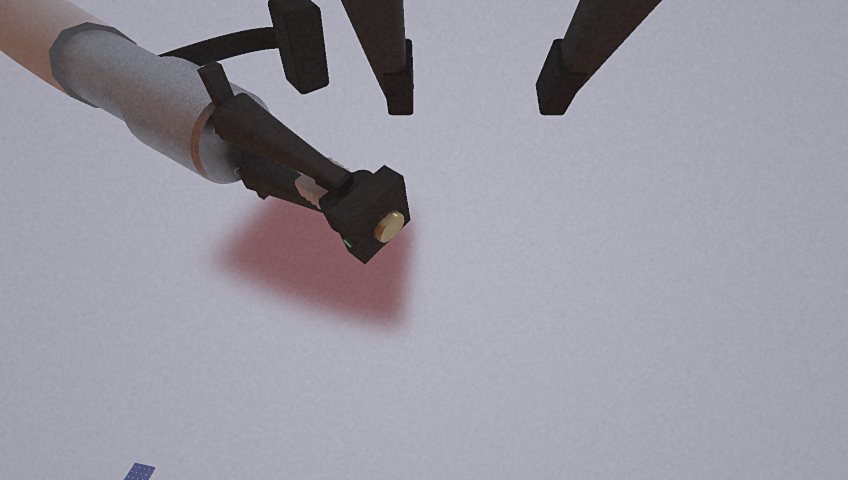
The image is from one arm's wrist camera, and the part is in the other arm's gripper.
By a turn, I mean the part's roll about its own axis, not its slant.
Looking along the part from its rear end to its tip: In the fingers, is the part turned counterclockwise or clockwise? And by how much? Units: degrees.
clockwise, 5.5 deg
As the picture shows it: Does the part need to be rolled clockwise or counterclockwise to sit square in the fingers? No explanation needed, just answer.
clockwise
